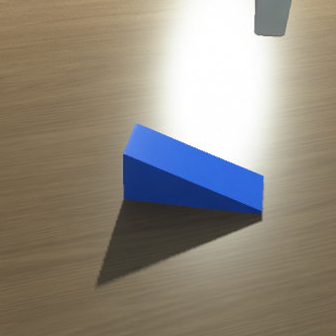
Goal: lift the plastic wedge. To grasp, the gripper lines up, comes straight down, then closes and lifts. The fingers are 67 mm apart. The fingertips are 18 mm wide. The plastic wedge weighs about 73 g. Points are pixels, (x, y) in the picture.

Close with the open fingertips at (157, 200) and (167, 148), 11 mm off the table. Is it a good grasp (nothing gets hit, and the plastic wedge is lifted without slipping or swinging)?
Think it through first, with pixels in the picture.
Way in: clear.
The fingers overlap it by 21 mm from their tips.
Width at the pads: 43 mm
Once gripped, the pads press on it head-on.
Weight: about 73 g
Center of mass: (176, 172), 10 mm horizontally from the middle of where it's gripped
The pads can hold that.
Answer: Yes
